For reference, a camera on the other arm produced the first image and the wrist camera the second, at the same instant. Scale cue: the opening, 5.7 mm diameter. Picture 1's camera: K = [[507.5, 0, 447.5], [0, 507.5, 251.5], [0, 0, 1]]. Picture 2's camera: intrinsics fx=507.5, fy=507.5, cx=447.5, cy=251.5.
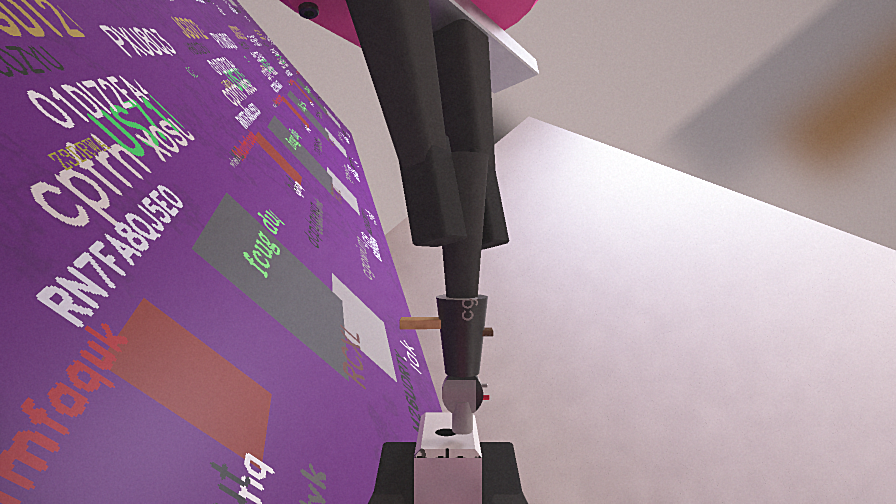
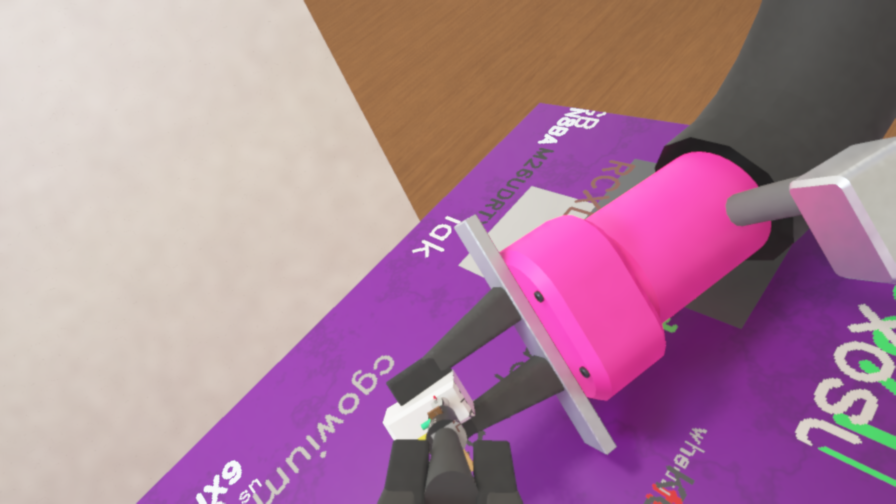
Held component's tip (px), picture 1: (462,430)
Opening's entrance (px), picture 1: (446,432)
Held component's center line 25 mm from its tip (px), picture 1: (462,328)
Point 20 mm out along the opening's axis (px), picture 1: (446,353)
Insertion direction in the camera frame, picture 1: [0.00, 1.00, -0.01]
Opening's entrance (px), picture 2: (435,417)
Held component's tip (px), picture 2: (442,403)
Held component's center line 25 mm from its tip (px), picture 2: (445,430)
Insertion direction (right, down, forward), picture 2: [-0.01, -0.05, 1.00]
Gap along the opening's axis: 2.2 mm
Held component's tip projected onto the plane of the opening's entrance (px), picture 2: (442,401)
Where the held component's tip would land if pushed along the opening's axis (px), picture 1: (462,440)
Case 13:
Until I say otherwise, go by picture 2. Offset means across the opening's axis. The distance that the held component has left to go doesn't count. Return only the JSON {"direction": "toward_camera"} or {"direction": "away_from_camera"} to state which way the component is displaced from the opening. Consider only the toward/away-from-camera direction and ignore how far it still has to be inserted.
{"direction": "toward_camera"}
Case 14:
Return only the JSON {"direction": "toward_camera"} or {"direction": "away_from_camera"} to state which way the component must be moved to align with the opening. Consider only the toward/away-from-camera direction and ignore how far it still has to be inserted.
{"direction": "away_from_camera"}
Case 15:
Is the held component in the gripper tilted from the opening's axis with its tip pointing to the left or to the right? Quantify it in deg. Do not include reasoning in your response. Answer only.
2 degrees left
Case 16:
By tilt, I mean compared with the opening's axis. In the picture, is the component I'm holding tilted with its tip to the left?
Yes
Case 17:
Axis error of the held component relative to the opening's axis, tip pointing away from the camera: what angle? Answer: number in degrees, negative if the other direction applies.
1
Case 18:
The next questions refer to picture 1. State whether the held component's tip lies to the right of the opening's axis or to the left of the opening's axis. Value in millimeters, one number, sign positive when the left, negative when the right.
-4.0
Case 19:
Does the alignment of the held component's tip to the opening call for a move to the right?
No
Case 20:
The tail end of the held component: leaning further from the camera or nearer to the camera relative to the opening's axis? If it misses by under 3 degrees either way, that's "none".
none
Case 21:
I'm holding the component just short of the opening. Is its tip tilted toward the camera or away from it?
Away from the camera.
